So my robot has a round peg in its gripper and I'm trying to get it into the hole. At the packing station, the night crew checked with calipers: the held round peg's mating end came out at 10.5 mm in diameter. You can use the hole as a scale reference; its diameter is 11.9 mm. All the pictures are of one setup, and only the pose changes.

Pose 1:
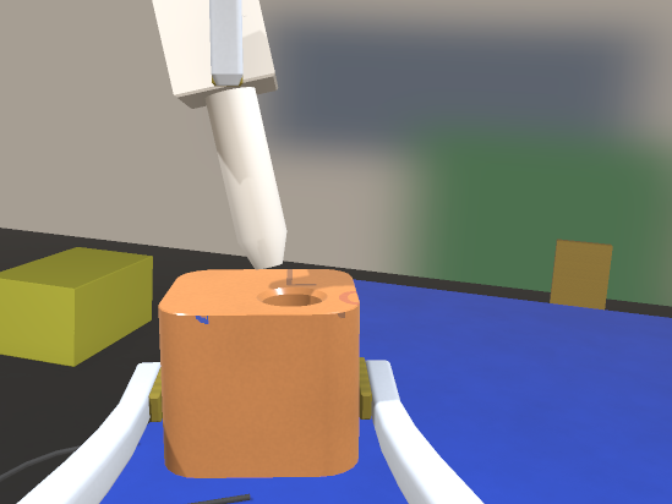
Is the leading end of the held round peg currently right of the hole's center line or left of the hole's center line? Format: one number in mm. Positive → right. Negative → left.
-4.6

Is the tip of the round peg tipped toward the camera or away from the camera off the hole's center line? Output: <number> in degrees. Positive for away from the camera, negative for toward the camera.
-8

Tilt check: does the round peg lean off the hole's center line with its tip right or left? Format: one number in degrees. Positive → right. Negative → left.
12
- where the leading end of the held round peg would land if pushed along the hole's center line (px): (269, 287)

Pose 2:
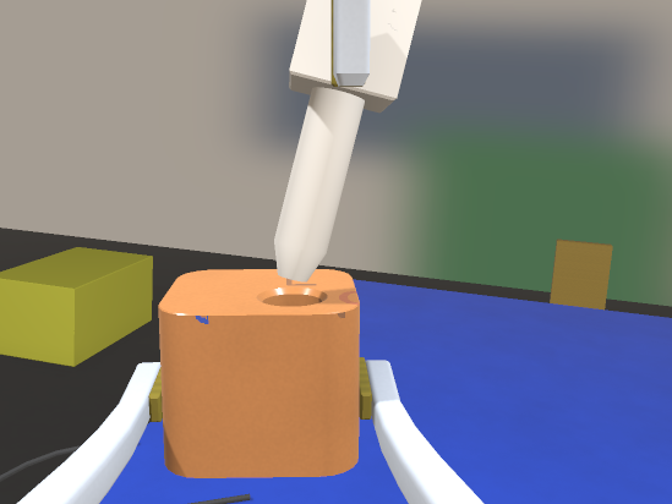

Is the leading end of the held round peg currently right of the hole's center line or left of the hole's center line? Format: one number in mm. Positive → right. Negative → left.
0.1

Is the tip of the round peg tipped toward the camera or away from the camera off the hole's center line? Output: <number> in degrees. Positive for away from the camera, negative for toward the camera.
-8

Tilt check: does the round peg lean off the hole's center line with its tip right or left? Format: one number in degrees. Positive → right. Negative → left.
-15
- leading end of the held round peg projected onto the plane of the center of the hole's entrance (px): (292, 300)

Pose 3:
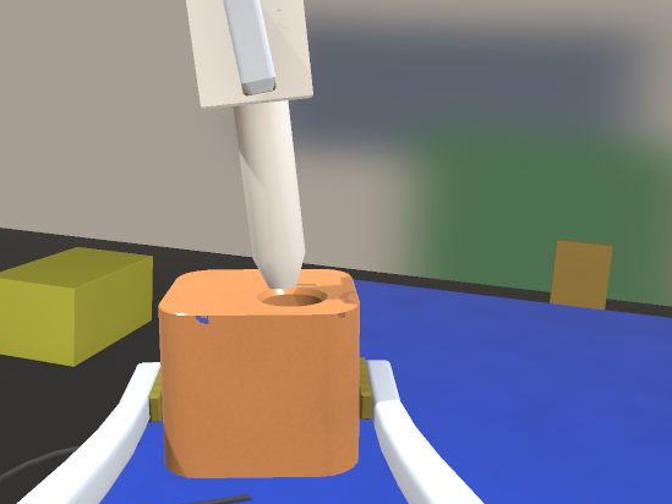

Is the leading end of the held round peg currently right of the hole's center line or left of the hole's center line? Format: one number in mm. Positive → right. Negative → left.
-1.8

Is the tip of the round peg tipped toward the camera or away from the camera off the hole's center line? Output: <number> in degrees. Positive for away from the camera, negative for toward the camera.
3

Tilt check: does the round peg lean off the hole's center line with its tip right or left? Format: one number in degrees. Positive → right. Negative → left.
6
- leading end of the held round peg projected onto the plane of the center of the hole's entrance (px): (282, 295)

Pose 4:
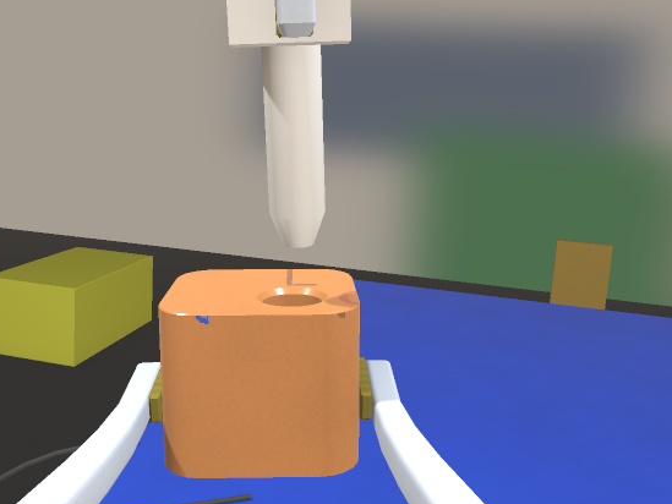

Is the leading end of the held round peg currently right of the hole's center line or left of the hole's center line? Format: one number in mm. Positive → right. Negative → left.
1.3

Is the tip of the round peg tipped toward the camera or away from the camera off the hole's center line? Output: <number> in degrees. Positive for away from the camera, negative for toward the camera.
5

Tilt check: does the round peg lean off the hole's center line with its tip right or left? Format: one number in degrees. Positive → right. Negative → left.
2
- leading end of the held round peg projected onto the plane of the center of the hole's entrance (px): (299, 303)

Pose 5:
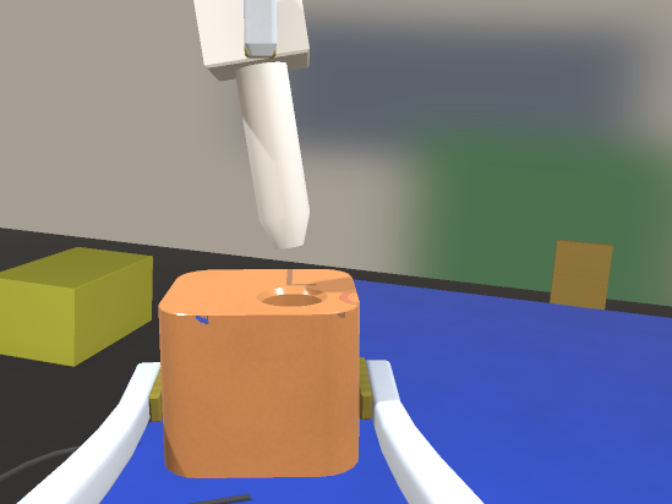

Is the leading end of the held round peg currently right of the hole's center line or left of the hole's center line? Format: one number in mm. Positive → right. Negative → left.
-0.5

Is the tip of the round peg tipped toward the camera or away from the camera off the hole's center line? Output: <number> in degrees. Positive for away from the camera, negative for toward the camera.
-6

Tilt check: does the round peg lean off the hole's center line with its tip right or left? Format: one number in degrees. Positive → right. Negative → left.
9
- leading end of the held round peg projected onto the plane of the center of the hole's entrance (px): (289, 290)

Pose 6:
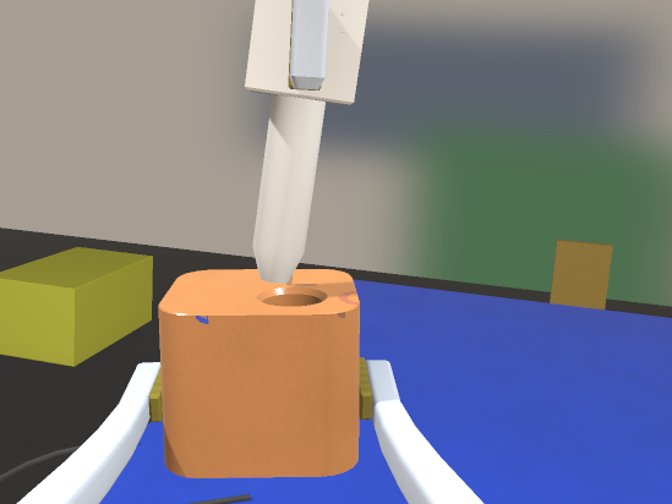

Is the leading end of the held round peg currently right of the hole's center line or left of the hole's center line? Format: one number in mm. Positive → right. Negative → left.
-3.5

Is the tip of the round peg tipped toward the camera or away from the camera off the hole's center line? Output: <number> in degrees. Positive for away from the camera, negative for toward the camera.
0

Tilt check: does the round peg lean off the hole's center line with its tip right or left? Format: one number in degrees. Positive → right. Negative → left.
-8
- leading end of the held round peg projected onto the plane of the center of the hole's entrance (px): (274, 293)

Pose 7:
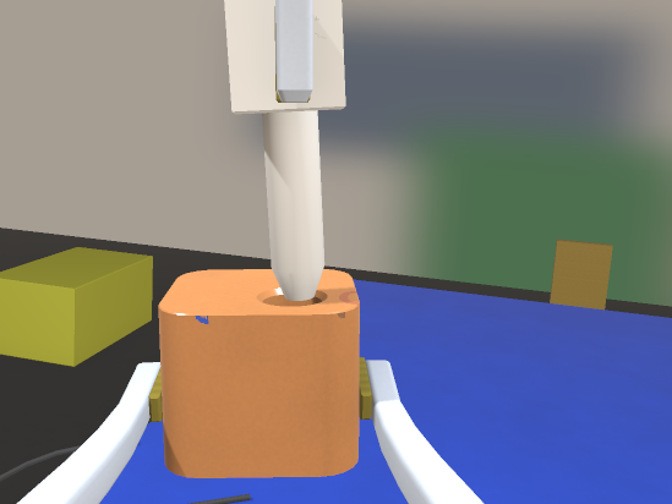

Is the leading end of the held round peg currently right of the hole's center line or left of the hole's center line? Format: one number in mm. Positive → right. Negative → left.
1.5

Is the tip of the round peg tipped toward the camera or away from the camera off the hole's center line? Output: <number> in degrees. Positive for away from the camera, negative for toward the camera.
1

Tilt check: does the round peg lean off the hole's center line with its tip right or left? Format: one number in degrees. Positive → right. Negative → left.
3
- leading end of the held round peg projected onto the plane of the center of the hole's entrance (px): (299, 297)

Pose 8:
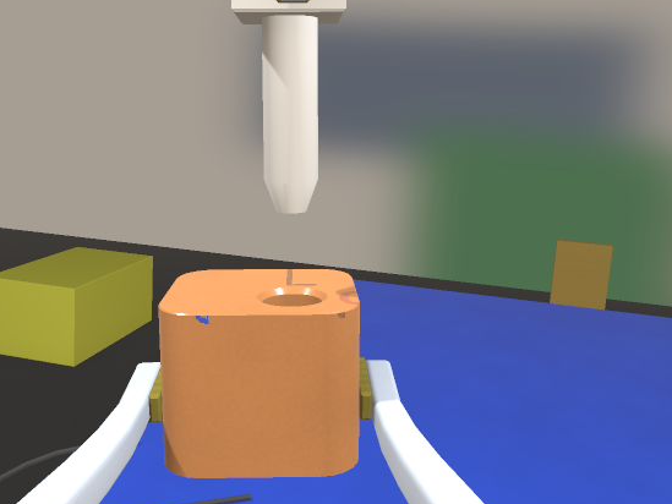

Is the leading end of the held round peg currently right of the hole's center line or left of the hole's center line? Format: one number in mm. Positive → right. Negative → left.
0.0

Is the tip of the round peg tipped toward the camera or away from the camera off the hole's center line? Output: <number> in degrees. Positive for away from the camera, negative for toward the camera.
0

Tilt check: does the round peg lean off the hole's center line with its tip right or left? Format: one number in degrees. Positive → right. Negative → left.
0
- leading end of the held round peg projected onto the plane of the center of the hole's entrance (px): (292, 296)
